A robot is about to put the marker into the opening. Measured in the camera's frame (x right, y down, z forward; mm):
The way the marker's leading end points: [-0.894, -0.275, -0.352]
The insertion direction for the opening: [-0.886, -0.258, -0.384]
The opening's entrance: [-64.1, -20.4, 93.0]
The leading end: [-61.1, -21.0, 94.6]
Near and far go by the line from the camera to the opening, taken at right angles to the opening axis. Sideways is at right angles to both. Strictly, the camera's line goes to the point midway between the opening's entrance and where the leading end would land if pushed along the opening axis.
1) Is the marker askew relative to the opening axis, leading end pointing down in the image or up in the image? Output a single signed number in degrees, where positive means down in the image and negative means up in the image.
-1
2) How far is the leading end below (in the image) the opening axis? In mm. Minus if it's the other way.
-1.5
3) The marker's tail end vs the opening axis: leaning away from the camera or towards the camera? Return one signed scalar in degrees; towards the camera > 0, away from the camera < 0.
2
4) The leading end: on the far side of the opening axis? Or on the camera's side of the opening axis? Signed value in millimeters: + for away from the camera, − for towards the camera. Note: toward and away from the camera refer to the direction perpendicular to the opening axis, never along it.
0.5
